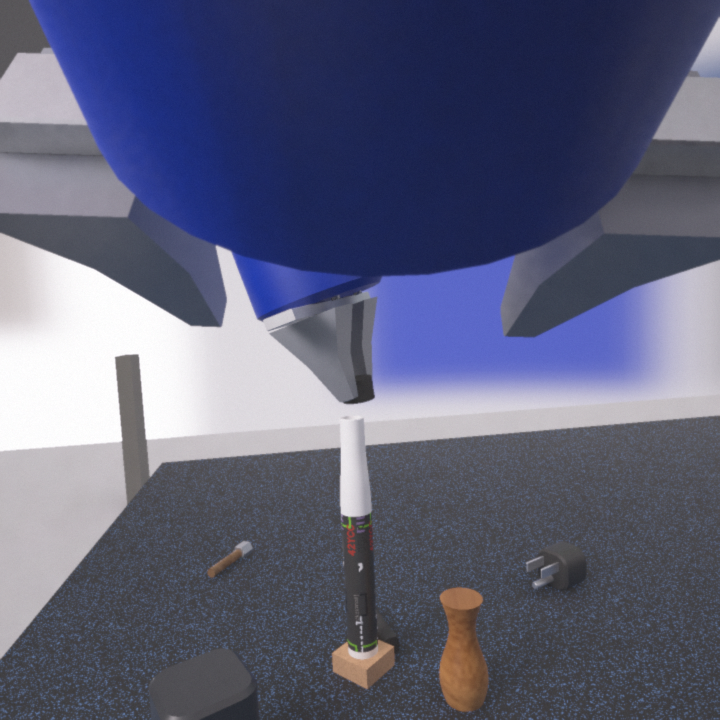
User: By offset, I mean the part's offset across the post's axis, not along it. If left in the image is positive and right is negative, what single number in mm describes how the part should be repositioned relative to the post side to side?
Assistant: +4.5 mm
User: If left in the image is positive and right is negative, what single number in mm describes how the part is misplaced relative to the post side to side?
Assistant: -4.5 mm
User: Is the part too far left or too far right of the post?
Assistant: right
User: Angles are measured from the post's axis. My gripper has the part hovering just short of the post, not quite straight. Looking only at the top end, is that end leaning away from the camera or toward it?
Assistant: Toward the camera.
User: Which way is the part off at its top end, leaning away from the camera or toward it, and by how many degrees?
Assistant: Toward the camera, 4°
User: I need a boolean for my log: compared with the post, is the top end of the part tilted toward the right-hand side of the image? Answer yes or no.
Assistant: no
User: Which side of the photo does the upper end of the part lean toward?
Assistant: The left.
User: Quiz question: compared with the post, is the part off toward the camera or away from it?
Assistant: Away from it
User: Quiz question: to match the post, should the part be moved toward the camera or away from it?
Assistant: Toward it
